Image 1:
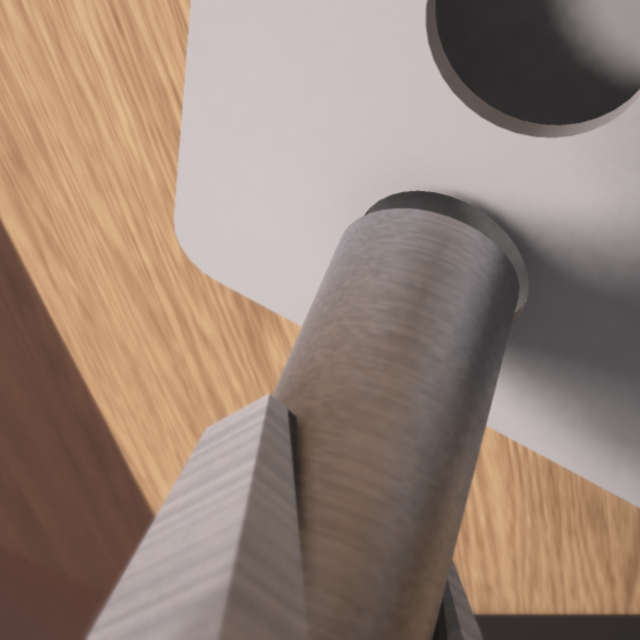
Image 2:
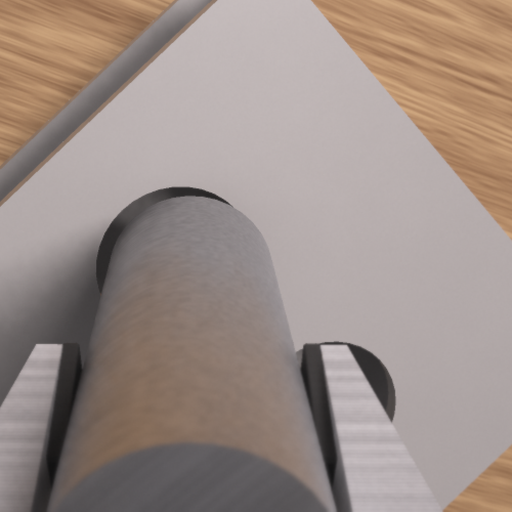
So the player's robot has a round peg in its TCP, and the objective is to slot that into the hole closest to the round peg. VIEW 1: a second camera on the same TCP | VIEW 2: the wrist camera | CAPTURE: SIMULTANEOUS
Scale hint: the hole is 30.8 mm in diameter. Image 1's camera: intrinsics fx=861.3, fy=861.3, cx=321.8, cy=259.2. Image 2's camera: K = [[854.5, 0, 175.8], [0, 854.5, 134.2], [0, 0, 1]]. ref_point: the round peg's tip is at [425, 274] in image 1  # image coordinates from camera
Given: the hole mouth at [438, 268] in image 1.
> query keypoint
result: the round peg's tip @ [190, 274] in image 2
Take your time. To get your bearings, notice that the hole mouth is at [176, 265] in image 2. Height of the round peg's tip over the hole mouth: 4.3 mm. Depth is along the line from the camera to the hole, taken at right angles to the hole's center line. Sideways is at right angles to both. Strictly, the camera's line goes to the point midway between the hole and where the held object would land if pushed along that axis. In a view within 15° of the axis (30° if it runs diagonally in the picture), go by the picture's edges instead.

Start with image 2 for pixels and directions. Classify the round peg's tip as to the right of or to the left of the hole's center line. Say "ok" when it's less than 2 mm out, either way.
ok
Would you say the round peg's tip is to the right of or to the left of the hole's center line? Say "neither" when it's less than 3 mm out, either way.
neither
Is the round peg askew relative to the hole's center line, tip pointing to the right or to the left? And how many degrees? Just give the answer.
Right, 11°
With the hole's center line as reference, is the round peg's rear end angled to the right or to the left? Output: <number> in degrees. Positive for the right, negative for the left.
-11
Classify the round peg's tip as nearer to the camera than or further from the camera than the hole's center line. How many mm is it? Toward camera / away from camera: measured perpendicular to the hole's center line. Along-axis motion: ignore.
Further, 1.2 mm
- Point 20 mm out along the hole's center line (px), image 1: [390, 346]
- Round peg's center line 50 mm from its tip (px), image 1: [326, 564]
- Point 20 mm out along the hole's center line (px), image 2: [199, 306]
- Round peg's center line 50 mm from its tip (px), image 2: [191, 423]
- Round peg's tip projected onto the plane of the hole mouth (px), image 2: [186, 266]
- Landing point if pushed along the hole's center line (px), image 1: [435, 259]
